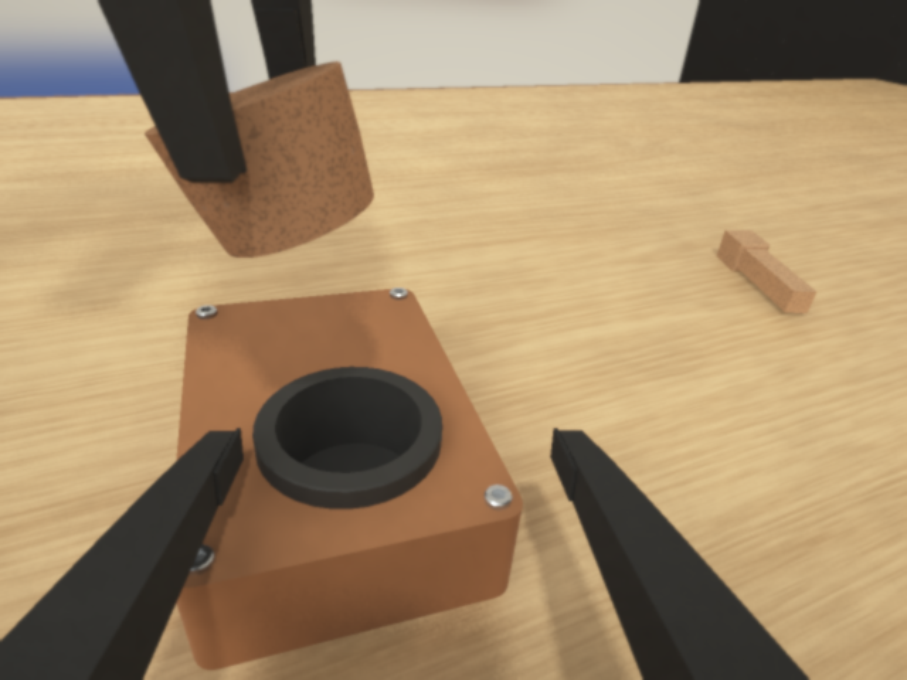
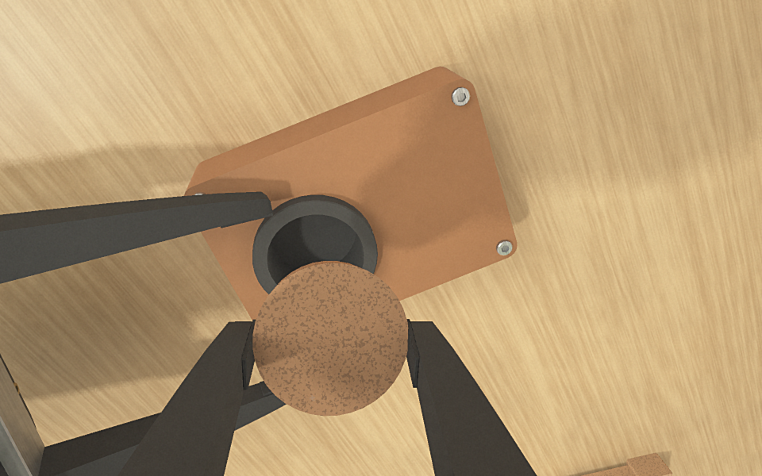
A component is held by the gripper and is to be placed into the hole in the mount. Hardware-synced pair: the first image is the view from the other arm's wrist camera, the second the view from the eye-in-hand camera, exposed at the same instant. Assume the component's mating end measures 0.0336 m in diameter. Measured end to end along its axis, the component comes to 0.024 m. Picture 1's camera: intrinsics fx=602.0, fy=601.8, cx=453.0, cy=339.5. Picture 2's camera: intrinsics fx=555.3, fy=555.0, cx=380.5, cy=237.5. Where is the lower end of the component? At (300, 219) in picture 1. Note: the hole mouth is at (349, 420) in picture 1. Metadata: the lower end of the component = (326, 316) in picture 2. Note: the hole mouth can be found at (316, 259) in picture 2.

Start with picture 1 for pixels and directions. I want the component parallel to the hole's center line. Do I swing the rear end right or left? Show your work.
Leading end at (300, 219)
20 mm back along its center line: (253, 116)
If it were straight, that would be at (291, 112)
The difference has a component of 39.2 px left
At about 5.87 px/mm, that's 39.2 / 5.87 = 6.7 mm
Its rear end leans asin(6.7 / 20) = 20° that way, so its leading end points right
=> right

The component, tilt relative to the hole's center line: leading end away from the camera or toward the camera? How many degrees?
toward, 5°

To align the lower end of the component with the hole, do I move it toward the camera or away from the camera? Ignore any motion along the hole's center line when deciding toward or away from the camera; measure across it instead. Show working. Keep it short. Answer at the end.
Picture 1: leading end at (300, 219), hole at (349, 420)
Picture 2: leading end at (326, 316), hole at (316, 259)
Let g be the gap along the axis, d the offset away from picture 1's camera, and s the offset to the right in picture 1
s ≈ -7.8 mm
In picture 1 it looks 39.2 mm out along the axis: 0.76 g + 0.65 d + 0.02 s = 39.2
In picture 2 it looks 1.0 mm across the axis (right is positive): 0.98 d + 0.19 s = 1.0
Solving: g = 49.6 mm, d = 2.5 mm
=> toward
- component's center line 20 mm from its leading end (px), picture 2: (331, 336)
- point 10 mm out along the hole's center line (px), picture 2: (317, 272)
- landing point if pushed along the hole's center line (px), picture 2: (316, 238)
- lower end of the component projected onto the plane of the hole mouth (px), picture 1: (316, 416)
